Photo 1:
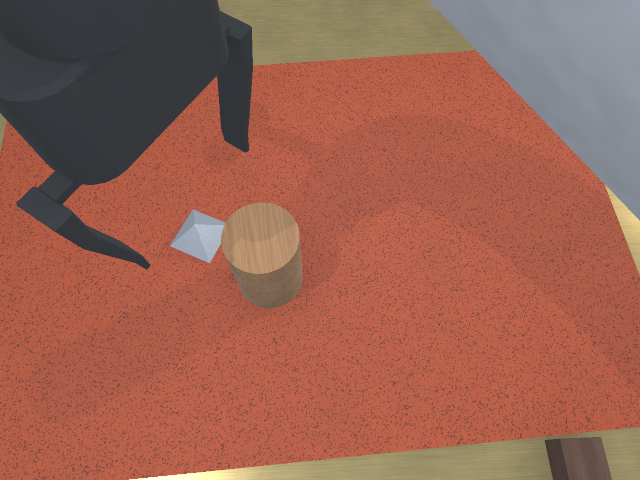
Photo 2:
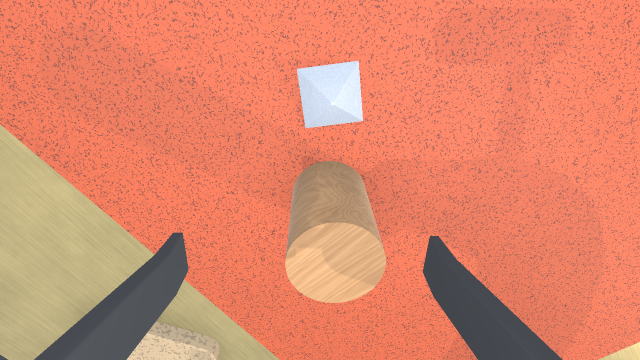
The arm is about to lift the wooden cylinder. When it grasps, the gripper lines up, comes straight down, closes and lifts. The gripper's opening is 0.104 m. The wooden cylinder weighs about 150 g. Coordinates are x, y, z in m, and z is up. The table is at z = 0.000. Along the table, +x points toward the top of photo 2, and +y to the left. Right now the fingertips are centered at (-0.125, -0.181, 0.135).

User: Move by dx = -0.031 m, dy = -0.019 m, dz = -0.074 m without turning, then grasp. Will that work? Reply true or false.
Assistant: true

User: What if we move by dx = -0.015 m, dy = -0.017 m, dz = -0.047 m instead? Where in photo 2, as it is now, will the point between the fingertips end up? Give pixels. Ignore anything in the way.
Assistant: (337, 223)

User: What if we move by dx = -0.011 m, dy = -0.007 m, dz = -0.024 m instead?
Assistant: (322, 241)

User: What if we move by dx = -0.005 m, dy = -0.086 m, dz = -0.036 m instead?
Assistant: (469, 217)

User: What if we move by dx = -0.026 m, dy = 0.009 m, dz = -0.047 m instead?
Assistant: (293, 240)

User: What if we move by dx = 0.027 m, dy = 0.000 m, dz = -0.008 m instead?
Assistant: (306, 189)

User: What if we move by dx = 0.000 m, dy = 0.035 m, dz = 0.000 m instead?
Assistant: (226, 254)

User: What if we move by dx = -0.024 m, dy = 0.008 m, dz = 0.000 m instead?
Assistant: (291, 295)
